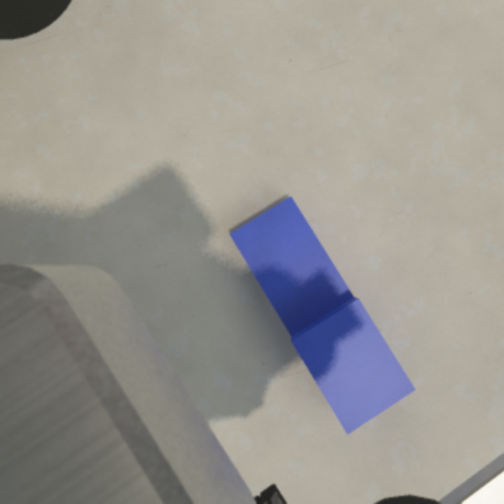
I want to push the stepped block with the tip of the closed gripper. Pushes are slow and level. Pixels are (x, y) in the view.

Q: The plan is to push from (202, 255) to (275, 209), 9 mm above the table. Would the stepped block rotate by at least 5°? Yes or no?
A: Yes
